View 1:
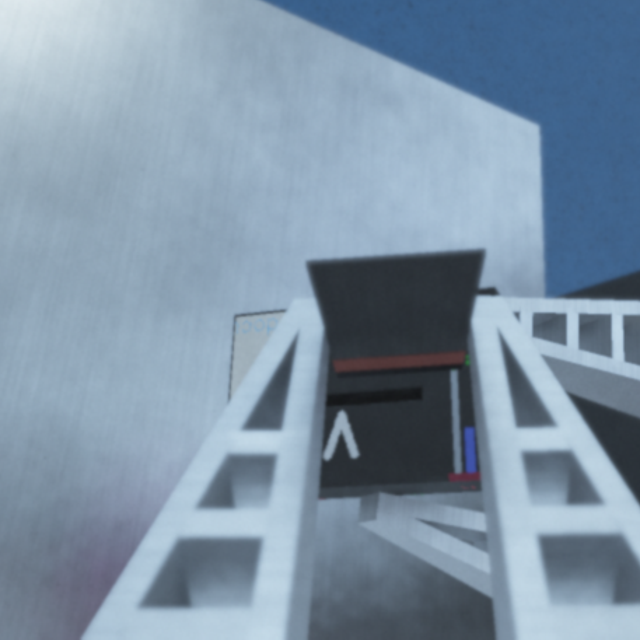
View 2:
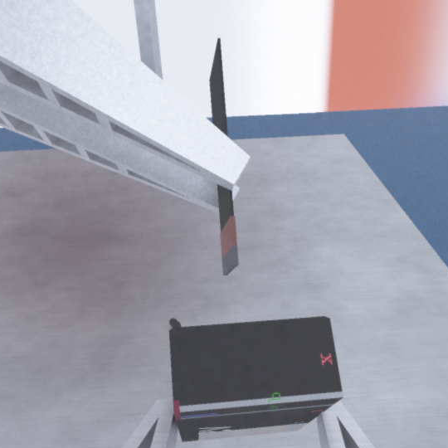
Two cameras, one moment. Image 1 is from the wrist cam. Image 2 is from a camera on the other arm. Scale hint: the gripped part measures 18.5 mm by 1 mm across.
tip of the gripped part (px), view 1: (399, 370)
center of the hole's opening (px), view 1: (364, 397)
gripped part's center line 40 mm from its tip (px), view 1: (396, 282)
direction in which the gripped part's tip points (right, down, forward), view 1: [0.02, 0.47, 0.88]
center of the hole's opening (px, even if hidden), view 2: (234, 352)
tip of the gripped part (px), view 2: (230, 270)
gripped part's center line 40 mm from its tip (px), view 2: (216, 93)
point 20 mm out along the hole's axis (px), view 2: (226, 272)
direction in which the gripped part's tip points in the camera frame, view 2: [0.08, 0.99, -0.06]
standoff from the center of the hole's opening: 15.7 mm
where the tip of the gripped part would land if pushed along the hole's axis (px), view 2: (237, 339)
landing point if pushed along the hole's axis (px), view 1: (427, 392)

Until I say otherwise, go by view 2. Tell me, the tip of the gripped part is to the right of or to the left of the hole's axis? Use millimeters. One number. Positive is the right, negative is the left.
+1.0

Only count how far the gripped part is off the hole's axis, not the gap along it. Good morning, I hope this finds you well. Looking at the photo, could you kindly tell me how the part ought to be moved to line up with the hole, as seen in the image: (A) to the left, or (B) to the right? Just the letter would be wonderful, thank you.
A

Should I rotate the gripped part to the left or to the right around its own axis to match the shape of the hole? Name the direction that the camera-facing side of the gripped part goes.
left

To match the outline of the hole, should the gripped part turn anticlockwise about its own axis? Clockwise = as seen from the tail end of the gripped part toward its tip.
no

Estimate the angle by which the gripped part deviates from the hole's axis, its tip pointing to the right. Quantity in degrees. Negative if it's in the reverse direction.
-2

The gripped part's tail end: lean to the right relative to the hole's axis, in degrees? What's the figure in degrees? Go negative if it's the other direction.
+2

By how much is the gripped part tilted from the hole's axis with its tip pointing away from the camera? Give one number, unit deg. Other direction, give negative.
+17

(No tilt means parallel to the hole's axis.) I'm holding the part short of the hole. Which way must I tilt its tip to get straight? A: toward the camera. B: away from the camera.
A

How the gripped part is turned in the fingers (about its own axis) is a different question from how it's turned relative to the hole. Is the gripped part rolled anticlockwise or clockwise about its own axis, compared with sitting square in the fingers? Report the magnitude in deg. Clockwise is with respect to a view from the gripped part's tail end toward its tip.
anticlockwise, 3°

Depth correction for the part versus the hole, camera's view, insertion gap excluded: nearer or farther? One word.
farther

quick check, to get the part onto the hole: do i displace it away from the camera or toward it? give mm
away from the camera, 10.9 mm

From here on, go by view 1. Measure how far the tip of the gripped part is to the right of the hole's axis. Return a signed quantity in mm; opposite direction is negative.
+10.9

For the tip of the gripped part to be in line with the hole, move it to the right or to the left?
left
